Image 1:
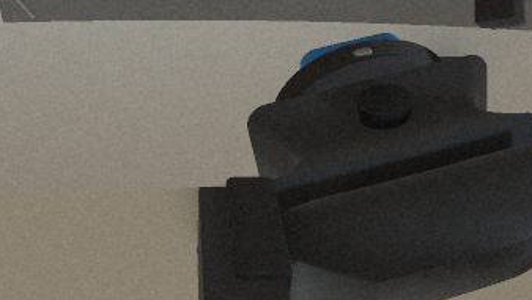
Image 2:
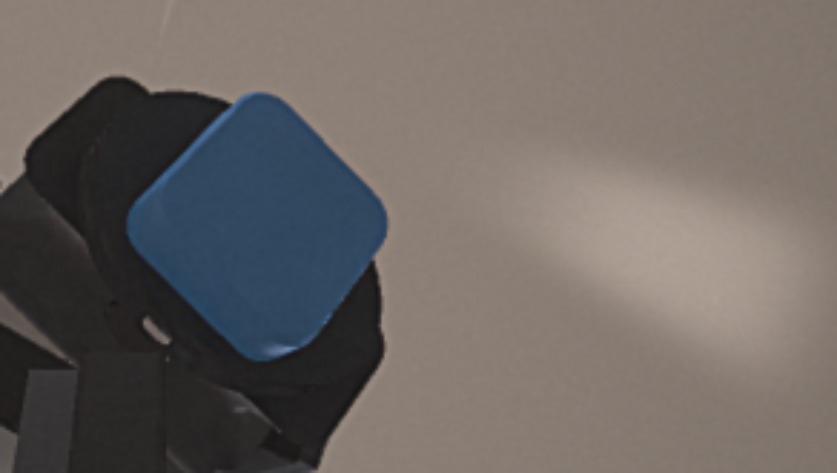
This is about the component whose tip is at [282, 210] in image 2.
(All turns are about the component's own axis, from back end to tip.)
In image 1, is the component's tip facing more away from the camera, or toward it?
away
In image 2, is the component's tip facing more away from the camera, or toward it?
toward
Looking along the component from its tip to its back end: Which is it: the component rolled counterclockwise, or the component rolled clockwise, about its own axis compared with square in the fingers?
clockwise
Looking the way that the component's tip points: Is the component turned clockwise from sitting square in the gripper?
no
